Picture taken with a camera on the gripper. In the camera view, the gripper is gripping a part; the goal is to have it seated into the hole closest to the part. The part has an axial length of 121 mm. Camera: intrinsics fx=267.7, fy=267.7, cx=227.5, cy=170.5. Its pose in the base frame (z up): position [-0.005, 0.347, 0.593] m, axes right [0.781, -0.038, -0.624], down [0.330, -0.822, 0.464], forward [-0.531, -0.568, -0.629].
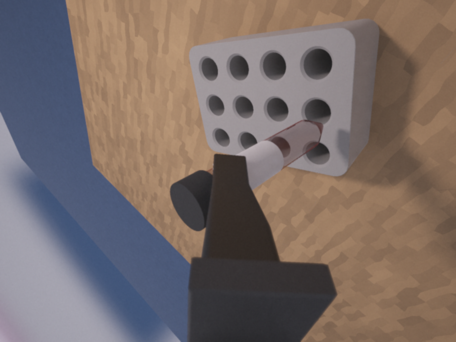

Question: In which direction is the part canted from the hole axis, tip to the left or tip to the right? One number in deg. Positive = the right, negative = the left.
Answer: 6
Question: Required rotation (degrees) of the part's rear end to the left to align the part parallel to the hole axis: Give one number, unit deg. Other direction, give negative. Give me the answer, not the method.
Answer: -6
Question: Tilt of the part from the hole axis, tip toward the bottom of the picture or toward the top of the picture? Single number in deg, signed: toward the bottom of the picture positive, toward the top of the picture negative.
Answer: 1
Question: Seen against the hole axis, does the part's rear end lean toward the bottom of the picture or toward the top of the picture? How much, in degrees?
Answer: 1° up
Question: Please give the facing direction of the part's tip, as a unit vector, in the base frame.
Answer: [0.10, -0.03, -0.99]
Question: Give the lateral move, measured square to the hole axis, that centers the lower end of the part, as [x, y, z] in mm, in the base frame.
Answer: [-10.7, 1.1, 0.0]
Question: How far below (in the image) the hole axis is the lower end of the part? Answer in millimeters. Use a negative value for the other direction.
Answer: 0.5
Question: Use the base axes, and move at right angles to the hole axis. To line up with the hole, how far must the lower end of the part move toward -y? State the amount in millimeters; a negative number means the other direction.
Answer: -1.1
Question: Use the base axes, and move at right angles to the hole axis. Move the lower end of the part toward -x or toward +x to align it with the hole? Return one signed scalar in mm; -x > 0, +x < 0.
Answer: 10.7
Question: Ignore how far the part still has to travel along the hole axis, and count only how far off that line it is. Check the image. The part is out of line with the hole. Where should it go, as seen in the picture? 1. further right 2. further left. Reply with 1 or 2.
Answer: 2
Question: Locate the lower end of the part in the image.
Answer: (320, 126)
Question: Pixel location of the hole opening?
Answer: (316, 113)
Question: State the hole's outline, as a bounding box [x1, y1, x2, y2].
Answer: [303, 100, 329, 126]
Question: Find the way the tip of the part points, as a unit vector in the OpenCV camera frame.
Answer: [0.70, -0.40, 0.59]
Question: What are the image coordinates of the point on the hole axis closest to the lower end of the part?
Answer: (306, 121)
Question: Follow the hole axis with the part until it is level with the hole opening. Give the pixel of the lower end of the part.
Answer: (329, 117)
